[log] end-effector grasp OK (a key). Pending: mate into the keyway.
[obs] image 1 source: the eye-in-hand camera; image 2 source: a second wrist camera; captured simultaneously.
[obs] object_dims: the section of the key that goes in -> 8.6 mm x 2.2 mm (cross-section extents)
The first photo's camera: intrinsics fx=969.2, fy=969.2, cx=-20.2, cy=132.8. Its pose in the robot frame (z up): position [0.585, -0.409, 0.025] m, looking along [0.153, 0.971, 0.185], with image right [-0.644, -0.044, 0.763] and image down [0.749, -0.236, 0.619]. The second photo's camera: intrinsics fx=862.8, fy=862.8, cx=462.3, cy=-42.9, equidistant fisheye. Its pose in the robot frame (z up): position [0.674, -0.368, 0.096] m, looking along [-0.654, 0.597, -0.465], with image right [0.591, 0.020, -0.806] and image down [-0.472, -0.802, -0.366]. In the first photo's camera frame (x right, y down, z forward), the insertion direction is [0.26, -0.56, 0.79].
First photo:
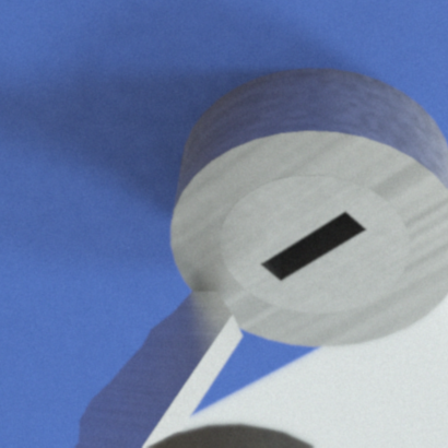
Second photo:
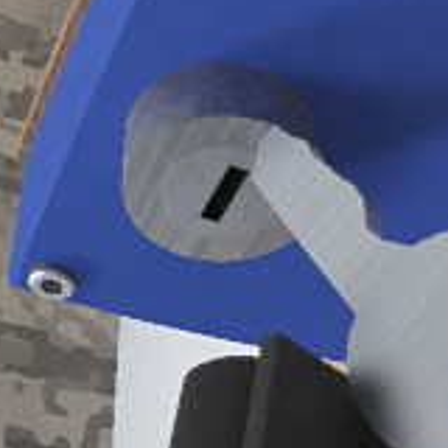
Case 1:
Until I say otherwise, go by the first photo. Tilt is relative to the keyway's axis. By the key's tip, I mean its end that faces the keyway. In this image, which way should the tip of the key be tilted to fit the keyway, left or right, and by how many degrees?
Left, 21.0 degrees
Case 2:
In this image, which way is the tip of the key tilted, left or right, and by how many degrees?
Right, 21.0 degrees
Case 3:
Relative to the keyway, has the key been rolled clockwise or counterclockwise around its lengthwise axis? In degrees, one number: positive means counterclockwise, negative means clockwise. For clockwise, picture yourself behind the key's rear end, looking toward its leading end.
-21.3
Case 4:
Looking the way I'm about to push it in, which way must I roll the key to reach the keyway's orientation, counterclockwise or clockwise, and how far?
Counterclockwise, 21.3°.
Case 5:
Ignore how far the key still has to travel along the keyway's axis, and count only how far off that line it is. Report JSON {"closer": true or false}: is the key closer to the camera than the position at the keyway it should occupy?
{"closer": false}
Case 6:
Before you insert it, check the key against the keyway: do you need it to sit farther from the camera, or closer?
Closer
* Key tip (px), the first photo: [208, 302]
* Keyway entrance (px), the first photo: [311, 247]
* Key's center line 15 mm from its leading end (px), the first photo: [123, 421]
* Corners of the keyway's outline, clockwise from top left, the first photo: [260, 263], [345, 210], [367, 229], [280, 281]
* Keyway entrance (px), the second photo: [223, 194]
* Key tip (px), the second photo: [273, 137]
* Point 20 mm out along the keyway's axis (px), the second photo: [236, 341]
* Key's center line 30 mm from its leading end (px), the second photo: [434, 323]
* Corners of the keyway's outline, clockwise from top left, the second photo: [229, 164], [250, 171], [218, 222], [198, 217]
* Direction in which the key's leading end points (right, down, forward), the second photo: [-0.58, -0.35, 0.73]
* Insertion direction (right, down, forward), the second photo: [-0.26, -0.49, 0.83]
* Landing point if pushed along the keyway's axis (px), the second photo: [272, 133]
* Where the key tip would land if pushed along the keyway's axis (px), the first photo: [209, 296]
